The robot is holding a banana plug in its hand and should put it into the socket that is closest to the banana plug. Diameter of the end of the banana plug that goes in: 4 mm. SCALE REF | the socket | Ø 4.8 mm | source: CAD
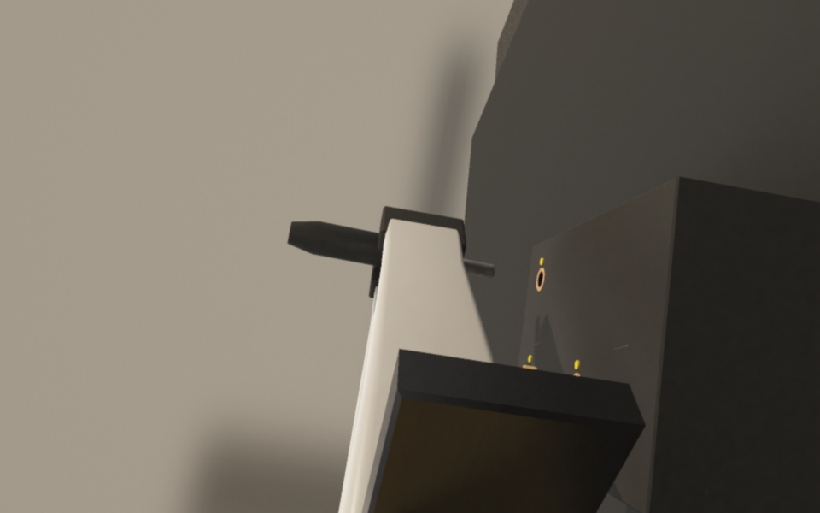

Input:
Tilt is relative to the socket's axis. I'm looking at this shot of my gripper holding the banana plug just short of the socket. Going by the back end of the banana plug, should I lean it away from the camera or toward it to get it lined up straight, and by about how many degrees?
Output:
Away from the camera, 6°
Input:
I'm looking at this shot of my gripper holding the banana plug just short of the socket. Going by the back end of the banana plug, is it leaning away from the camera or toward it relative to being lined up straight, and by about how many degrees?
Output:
Toward the camera, 6°
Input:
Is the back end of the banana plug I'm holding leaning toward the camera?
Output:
Yes.
